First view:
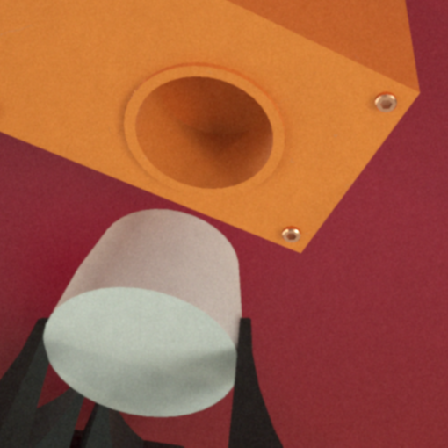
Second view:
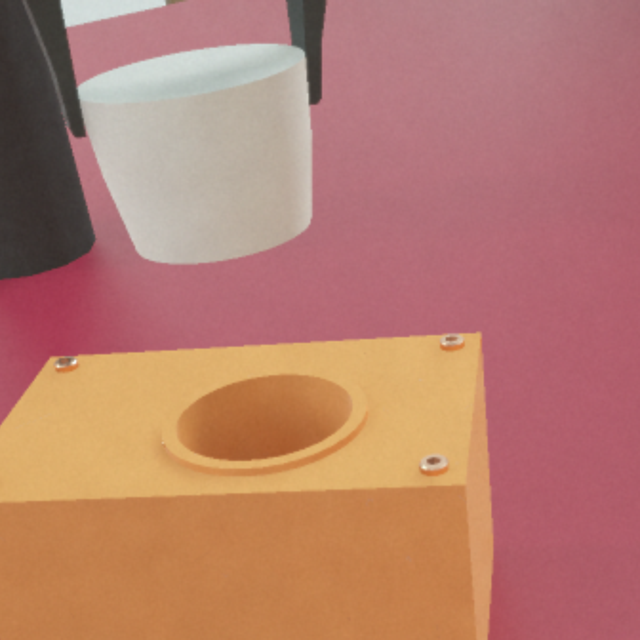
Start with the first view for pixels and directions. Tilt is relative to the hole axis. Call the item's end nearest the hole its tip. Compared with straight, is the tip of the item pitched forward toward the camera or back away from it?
The tip is pitched back away from the camera.
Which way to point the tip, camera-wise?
Toward the camera.
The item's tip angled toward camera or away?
away
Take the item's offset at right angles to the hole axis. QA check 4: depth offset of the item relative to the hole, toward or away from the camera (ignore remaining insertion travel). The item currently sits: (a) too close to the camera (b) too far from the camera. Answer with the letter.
b
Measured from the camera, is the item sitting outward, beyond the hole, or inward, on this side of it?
Outward
